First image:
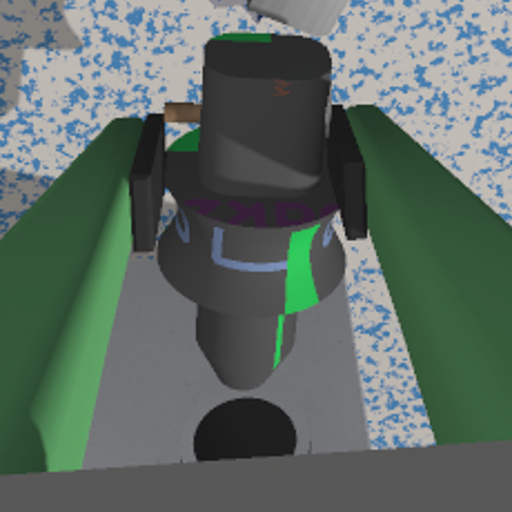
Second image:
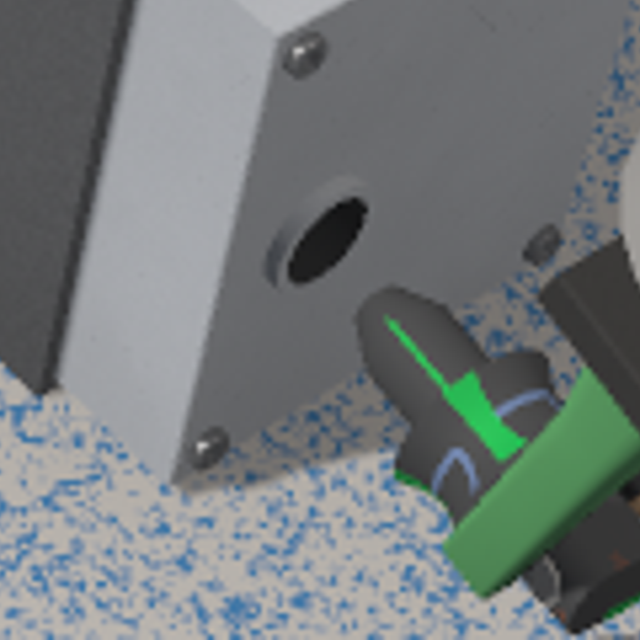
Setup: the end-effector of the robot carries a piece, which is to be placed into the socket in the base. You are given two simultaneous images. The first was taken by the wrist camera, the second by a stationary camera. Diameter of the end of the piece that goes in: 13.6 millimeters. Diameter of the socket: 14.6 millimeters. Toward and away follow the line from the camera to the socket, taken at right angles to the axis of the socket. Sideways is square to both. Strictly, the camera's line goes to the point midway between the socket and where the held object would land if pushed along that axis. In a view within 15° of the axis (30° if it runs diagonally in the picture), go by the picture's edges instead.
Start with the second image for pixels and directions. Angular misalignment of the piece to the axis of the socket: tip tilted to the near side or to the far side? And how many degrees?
0°

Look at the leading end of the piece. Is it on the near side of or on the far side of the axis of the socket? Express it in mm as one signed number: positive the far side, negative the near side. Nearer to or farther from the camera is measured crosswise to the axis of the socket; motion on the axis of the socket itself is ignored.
2

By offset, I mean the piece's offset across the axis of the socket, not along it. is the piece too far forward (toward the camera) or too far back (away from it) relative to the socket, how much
too far back, 2 mm
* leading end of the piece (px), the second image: [376, 304]
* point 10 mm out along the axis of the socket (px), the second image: [381, 289]
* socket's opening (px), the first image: [245, 439]
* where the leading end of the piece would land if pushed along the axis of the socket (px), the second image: [323, 256]
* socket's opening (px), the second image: [327, 241]
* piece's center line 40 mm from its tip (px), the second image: [572, 537]

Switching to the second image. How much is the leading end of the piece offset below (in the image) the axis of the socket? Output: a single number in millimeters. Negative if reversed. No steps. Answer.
2

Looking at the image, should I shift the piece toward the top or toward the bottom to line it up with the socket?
Shift it toward the top of the image.

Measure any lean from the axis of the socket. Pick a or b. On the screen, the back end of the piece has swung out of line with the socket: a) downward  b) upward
a
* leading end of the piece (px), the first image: [242, 371]
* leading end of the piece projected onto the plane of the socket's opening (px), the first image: [245, 422]
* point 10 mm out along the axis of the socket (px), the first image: [242, 388]
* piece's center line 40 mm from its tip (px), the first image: [262, 119]

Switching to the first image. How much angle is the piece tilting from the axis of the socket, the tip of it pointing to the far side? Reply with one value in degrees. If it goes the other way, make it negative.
-5

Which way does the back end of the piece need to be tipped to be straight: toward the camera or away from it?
The back end needs to be tipped toward the camera.
